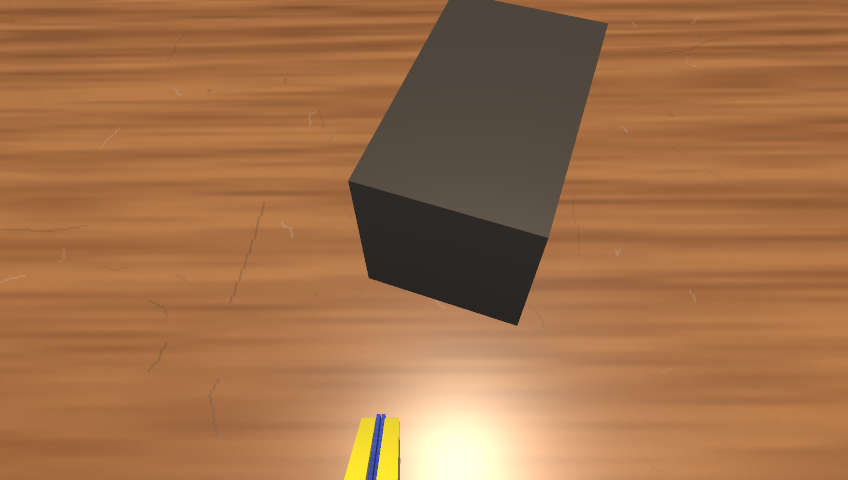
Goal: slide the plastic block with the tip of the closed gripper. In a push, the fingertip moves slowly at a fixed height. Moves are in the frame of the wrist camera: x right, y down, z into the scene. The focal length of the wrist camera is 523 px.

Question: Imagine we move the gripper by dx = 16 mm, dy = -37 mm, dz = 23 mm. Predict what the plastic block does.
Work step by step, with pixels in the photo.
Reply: The push goes from (382, 432) to (452, 252).
In the photo, it goes mostly up.
The center of mass is at (484, 155). Projected to the push's height, it's at (481, 175).
The push's line passes through the center of mass.
Pushing up, through the center of mass, slides it with almost no turn.
Answer: It slides along with almost no turn.

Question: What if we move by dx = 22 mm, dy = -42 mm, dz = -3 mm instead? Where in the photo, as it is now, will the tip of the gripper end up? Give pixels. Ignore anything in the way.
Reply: (490, 228)

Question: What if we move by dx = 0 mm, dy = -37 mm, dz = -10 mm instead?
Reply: (377, 254)

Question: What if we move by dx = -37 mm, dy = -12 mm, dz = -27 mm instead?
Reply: (126, 422)

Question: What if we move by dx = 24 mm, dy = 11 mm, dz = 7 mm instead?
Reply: (495, 470)

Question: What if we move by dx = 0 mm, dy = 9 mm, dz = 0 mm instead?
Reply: (383, 478)
